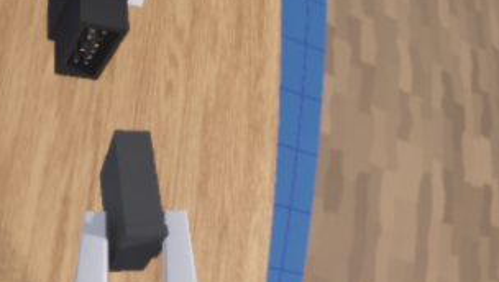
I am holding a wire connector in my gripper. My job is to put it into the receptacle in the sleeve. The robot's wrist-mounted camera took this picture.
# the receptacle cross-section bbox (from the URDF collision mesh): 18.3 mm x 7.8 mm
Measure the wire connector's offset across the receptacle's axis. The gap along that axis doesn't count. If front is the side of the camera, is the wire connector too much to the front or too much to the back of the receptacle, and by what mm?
Too much to the back, 7.2 mm.
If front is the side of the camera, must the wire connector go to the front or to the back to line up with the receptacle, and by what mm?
To the front, 7.2 mm.
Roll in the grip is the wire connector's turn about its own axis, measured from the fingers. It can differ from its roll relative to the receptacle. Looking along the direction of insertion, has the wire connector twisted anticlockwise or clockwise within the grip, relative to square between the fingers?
clockwise
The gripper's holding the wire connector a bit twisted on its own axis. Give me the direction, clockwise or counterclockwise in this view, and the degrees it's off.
Clockwise, 13.2°
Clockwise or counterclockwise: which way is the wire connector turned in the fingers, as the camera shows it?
clockwise
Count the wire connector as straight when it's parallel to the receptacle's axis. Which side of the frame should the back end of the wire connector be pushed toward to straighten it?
Left
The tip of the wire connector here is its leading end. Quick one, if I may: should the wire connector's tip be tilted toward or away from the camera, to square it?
Toward
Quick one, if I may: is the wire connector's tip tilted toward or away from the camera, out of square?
Away
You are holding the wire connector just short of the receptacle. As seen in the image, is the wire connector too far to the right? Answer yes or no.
Yes
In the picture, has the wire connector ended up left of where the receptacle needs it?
No
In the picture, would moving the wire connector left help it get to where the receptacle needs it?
Yes
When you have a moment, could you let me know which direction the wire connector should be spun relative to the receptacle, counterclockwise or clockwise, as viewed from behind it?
Clockwise
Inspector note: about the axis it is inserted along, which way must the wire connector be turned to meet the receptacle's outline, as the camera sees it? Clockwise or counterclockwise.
clockwise
